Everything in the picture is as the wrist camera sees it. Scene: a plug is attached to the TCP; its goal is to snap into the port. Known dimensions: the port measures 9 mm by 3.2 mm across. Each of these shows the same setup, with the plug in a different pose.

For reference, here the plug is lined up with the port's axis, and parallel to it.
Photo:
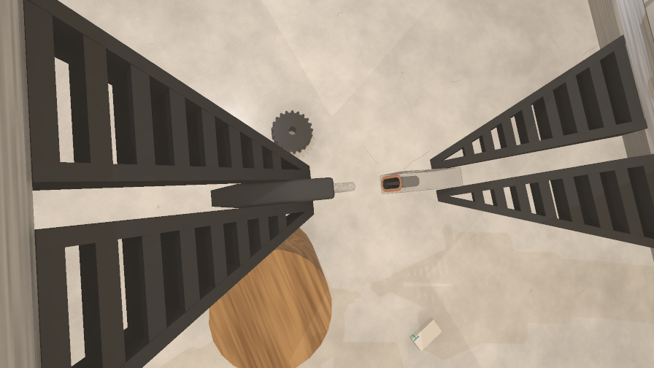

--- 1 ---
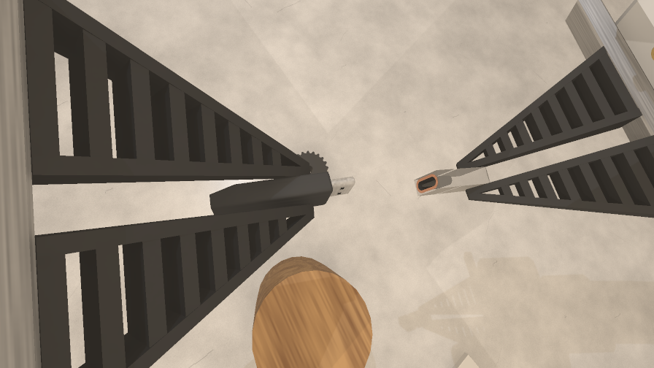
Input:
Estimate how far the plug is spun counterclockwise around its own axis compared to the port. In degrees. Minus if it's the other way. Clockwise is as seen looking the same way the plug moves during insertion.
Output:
+10
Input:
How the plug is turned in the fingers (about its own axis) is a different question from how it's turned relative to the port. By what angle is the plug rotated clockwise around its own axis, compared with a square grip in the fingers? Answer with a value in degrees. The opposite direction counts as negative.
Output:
-20
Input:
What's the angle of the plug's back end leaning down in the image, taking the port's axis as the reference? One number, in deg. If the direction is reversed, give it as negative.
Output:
+4
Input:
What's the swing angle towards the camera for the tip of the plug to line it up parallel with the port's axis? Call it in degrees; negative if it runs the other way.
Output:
-7
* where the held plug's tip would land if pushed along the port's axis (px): [439, 177]
